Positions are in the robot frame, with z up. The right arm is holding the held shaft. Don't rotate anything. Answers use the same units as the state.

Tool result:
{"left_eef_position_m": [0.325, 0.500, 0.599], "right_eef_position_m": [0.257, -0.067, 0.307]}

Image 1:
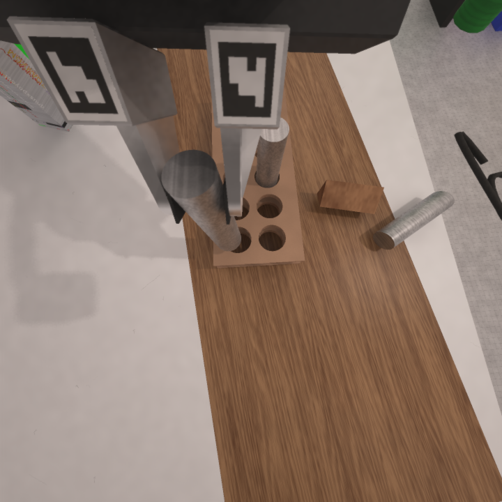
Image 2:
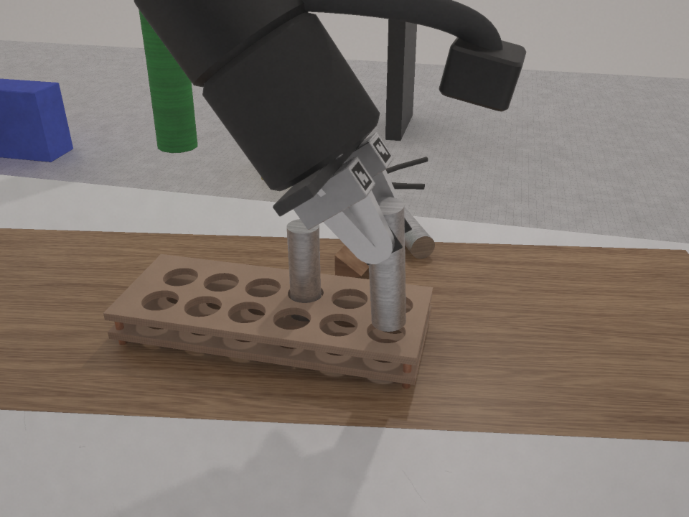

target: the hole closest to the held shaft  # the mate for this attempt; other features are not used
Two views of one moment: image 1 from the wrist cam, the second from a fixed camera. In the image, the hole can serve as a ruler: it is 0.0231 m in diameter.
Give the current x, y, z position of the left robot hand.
[0.325, 0.500, 0.599]
